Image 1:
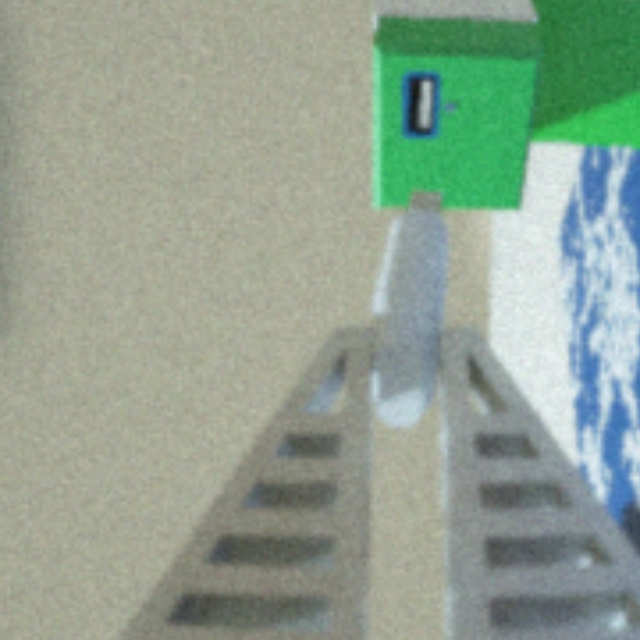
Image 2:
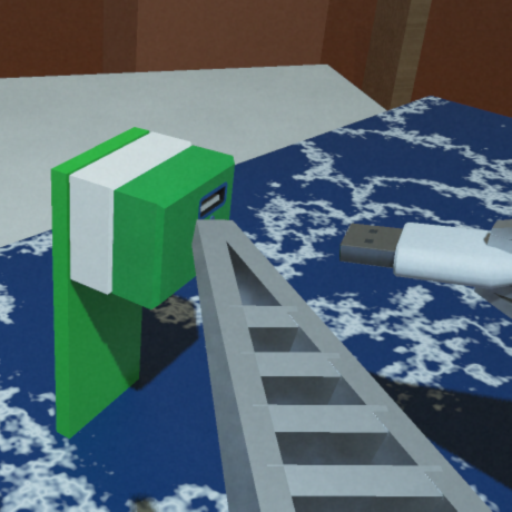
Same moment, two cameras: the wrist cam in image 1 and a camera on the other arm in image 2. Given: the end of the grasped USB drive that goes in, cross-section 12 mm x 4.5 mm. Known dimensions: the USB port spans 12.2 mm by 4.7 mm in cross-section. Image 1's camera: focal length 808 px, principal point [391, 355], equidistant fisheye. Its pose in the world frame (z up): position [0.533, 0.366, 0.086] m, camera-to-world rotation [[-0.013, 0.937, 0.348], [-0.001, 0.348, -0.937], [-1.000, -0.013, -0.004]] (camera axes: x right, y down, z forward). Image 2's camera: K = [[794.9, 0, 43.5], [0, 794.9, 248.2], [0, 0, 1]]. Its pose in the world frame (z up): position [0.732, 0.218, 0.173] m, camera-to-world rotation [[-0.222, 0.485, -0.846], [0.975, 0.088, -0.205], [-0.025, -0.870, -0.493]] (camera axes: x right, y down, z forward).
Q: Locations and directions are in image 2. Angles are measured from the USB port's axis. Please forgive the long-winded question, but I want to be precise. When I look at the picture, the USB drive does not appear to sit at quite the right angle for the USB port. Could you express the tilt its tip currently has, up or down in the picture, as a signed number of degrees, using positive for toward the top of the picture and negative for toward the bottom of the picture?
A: -11°
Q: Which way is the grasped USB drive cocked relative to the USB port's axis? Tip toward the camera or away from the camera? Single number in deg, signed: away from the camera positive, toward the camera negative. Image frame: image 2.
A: -6
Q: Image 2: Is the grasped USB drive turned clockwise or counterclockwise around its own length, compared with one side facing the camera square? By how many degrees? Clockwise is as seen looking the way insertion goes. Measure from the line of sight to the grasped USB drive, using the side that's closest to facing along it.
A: counterclockwise, 27 degrees
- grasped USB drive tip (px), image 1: [426, 227]
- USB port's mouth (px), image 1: [421, 106]
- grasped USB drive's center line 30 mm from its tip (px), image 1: [405, 348]
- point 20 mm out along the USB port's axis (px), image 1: [423, 168]
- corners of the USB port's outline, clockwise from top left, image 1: [408, 76], [435, 77], [432, 134], [407, 133]
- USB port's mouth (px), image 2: [212, 201]
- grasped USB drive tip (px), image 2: [344, 241]
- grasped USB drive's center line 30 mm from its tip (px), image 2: [489, 259]
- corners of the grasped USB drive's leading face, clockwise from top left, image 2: [350, 222], [349, 239], [338, 261], [339, 244]
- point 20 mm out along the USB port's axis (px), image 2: [284, 223]
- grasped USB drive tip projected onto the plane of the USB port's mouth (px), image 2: [213, 201]
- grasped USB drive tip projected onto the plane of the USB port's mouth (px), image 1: [420, 105]
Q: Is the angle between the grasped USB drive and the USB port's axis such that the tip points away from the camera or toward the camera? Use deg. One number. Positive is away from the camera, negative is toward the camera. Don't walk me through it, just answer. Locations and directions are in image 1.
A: 11
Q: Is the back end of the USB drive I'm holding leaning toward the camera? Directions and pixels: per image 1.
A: Yes.
